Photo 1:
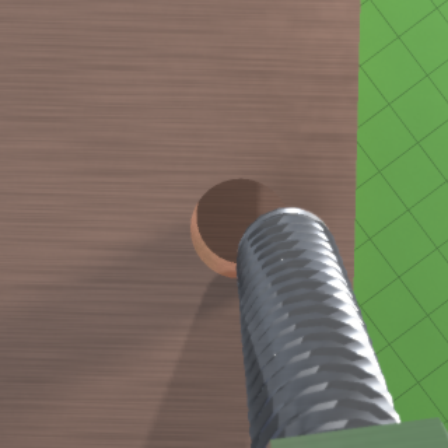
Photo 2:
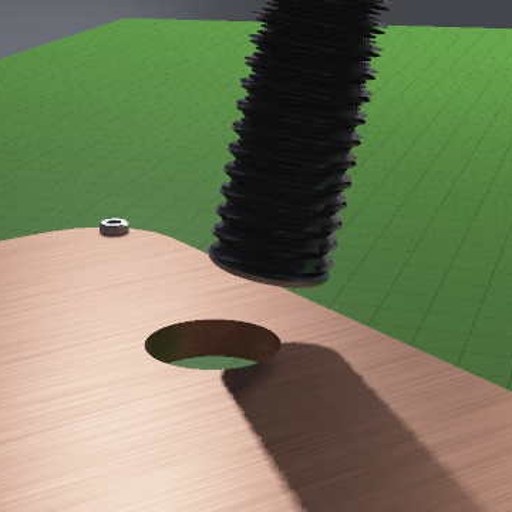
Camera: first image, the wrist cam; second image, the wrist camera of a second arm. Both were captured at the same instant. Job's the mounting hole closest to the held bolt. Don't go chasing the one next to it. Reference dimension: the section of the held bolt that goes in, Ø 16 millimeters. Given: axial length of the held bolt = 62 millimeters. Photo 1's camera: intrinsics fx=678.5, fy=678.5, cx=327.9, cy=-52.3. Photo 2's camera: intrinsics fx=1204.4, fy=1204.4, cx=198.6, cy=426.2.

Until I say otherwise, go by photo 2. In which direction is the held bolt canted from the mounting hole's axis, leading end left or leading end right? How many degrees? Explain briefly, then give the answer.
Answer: Leading end at (268, 268)
30 mm back along its center line: (320, 19)
If it were straight, that would be at (270, 16)
The difference has a component of 50.7 px right
At about 8.75 px/mm, that's 50.7 / 8.75 = 5.8 mm
Its back end leans asin(5.8 / 30) = 11° that way, so its leading end points left
Final answer: 11° left
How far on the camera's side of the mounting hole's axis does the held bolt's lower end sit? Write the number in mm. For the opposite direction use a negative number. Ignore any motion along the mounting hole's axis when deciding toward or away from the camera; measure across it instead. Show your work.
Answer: Photo 2: leading end at (268, 268), mounting hole at (212, 343)
Photo 1: leading end at (285, 252), mounting hole at (240, 228)
Let g be the gap along the axis, d the offset away from photo 2's camera, and s the offset to the right in photo 2
s ≈ 6.9 mm
In photo 2 it looks 9.3 mm out along the axis: 0.93 g + 0.37 d - 0.01 s = 9.3
In photo 1 it looks 1.4 mm out along the axis: 0.4 g - 0.87 d + 0.29 s = 1.4
Solving: g = 8.3 mm, d = 4.5 mm
Final answer: -4.5
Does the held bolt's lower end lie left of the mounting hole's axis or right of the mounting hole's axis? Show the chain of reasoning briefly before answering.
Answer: Leading end at (268, 268), mounting hole at (212, 343)
Gap along the axis ≈ 8.3 mm
Pushed straight in, it lands at (267, 330)
Its miss has a component of 54.8 px right
Scale that way ≈ 7.93 px/mm
Offset = 54.8 / 7.93 = 6.9 mm
Final answer: Right
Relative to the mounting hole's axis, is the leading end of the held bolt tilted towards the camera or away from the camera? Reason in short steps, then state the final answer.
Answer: If it were straight, the held bolt would be seen about 72° from end-on
It's seen about 75° from end-on
Its back end leans 75 - 72 = 3° away from the camera, so its leading end points towards the camera
Final answer: Towards
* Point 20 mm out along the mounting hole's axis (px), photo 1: (221, 287)
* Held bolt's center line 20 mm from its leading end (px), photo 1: (303, 334)
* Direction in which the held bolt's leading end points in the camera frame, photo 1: [-0.18, -0.09, 0.98]
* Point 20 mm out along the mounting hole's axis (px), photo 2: (210, 184)
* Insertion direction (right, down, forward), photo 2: [0.02, 0.90, 0.43]
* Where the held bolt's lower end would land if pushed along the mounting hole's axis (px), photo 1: (288, 231)
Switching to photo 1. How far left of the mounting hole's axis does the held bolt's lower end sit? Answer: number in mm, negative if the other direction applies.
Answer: -8.1
